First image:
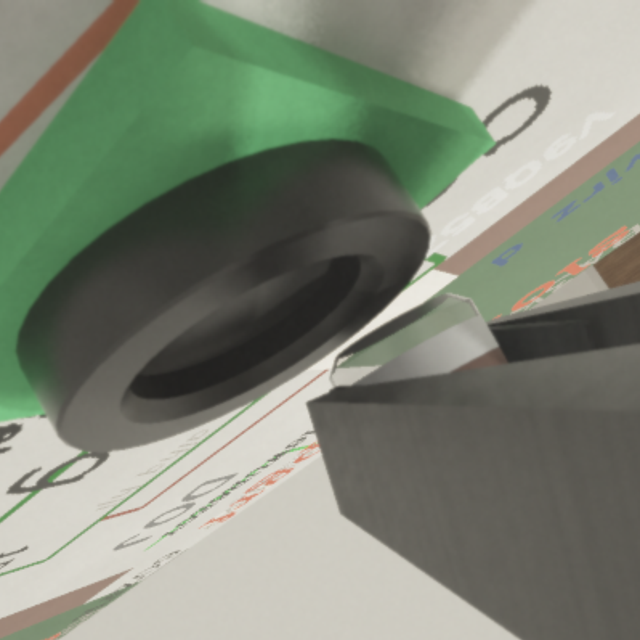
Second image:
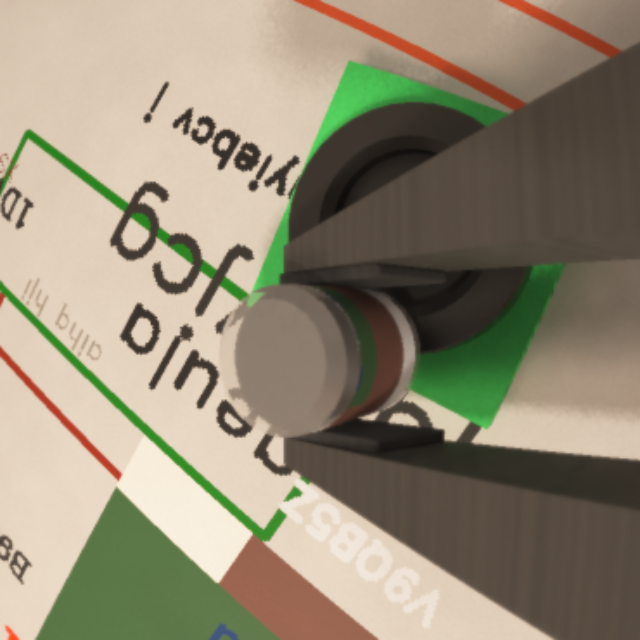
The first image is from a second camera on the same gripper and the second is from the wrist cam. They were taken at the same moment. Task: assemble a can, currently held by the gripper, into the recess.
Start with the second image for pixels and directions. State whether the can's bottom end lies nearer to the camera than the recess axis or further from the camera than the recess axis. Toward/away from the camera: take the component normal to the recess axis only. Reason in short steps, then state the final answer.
The second image: leading end at (367, 350), recess at (403, 225)
The first image: leading end at (392, 326), recess at (259, 343)
Let g be the gap along the axis, d the offset away from the second image's camera, and s the offset downward in the second image
s ≈ 22.7 mm
In the second image it looks -4.4 mm out along the axis: 0.31 g + 0.91 d - 0.29 s = -4.4
In the first image it looks 6.8 mm out along the axis: 0.96 g + 0.22 d + 0.19 s = 6.8
Solving: g = 2.2 mm, d = 1.6 mm
=> further
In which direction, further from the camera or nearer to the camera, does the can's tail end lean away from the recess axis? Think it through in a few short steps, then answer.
If it were straight, the can would be seen about 19° from end-on
It's seen about 27° from end-on
Its tail end leans 27 - 19 = 8° further from the camera, so its leading end points nearer to the camera
=> further
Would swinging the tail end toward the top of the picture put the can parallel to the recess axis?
yes
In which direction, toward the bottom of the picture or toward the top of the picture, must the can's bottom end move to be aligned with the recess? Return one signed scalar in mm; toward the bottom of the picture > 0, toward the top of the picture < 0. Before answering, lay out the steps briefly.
Leading end at (367, 350), recess at (403, 225)
Gap along the axis ≈ 2.3 mm
Pushed straight in, it lands at (372, 350)
Its miss has a component of 129.3 px toward the bottom of the picture
Scale that way ≈ 5.7 px/mm
Offset = 129.3 / 5.7 = 22.7 mm
=> -22.7
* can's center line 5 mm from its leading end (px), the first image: (411, 360)
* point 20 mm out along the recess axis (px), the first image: (352, 499)
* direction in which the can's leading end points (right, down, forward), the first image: [-0.49, -0.87, 0.04]
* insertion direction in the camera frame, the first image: [-0.52, -0.84, 0.16]
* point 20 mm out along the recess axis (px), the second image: (366, 205)
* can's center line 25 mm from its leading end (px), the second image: (289, 360)
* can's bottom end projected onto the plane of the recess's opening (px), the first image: (383, 312)
